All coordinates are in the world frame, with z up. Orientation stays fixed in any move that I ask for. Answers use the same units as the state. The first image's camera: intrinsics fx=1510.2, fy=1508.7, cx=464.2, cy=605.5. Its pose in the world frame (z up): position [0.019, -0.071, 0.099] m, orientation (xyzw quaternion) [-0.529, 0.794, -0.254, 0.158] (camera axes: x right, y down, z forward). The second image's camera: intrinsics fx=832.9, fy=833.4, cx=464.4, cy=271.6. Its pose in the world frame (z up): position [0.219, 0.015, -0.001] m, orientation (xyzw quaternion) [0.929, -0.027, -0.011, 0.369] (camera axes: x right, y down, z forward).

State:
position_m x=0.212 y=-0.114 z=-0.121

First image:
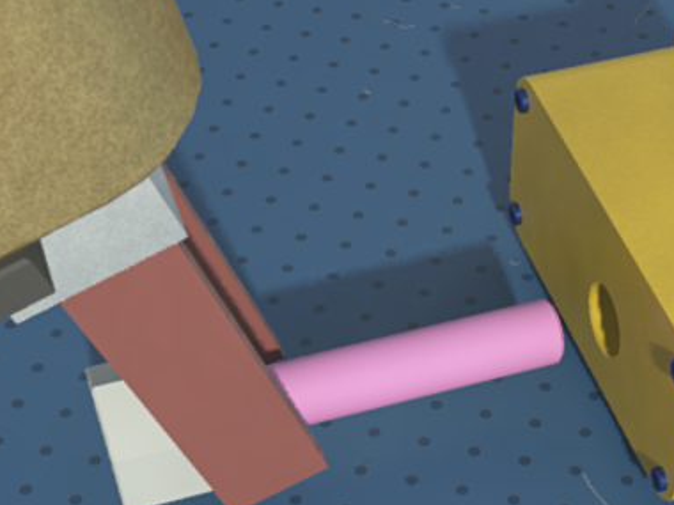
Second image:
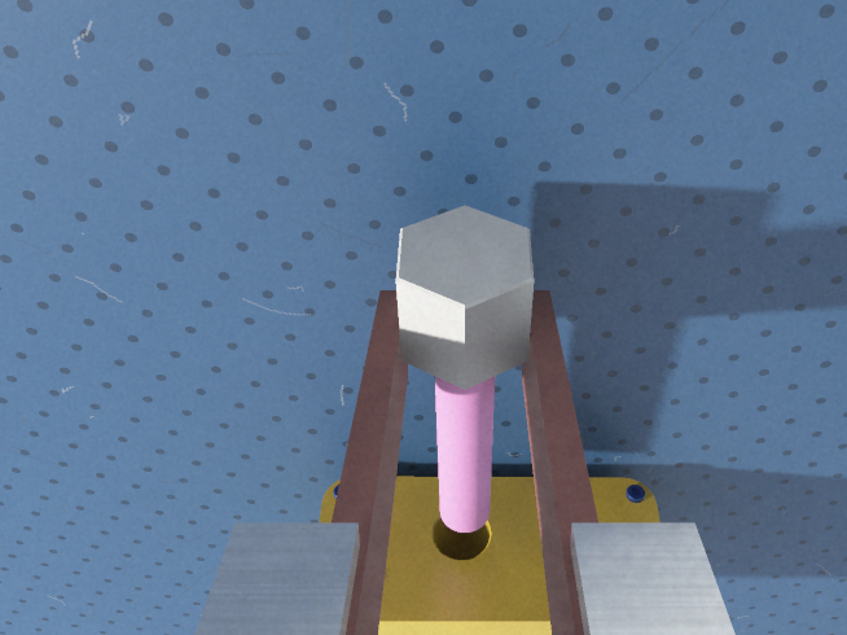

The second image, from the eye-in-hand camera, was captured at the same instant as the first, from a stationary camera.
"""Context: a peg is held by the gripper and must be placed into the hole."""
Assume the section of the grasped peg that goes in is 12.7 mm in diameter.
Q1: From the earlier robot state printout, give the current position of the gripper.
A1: x=0.212 y=-0.114 z=-0.121
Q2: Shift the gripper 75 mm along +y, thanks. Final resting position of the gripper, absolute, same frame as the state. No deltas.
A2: x=0.212 y=-0.039 z=-0.121
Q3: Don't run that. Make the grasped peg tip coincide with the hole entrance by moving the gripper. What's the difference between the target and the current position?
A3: x=-0.001 y=-0.010 z=0.000
